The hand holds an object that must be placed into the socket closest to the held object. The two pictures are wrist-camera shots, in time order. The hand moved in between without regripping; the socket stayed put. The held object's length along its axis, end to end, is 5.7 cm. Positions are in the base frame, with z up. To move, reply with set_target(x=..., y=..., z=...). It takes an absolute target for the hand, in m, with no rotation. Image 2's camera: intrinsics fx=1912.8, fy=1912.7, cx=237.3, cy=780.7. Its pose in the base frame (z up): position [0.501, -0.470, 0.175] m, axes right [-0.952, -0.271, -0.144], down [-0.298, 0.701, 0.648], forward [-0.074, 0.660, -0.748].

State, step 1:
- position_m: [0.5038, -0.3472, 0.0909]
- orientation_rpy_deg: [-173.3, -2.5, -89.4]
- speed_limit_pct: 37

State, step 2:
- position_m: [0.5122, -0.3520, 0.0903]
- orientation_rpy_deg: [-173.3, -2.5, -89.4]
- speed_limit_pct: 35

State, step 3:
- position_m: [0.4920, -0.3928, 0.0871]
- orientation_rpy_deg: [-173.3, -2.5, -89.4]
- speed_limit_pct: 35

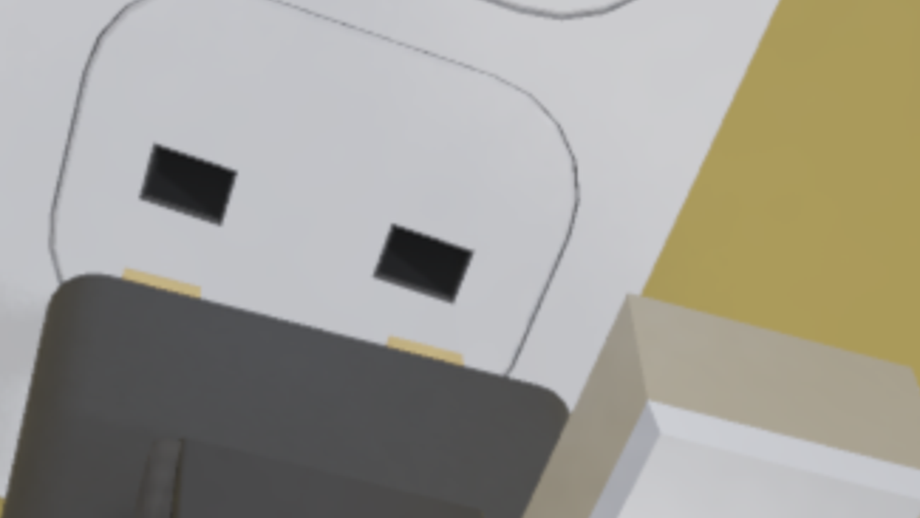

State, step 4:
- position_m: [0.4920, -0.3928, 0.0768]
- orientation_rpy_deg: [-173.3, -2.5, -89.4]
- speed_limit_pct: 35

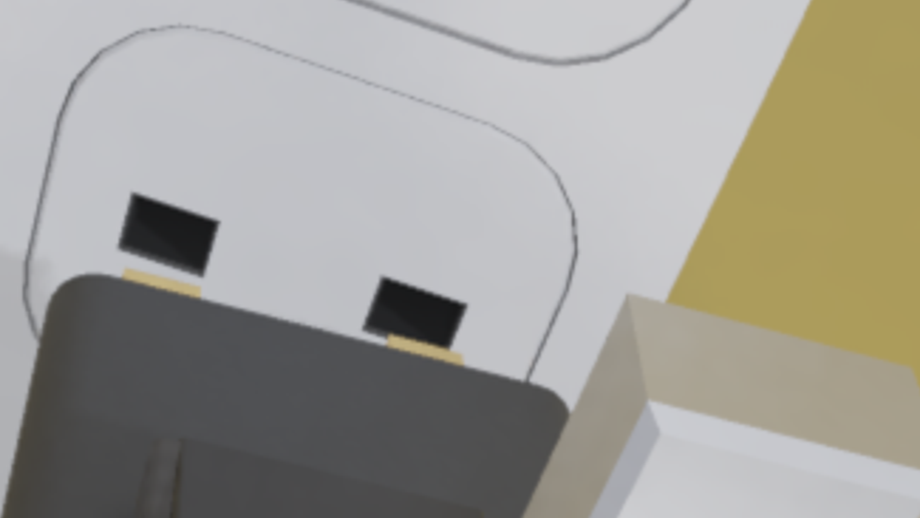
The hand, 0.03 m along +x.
set_target(x=0.5220, y=-0.3928, z=0.0768)

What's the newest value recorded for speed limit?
35%

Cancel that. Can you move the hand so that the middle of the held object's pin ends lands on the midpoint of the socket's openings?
set_target(x=0.4929, y=-0.3926, z=0.0677)

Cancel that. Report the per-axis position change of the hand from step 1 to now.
[-0.0118, -0.0456, -0.0141]
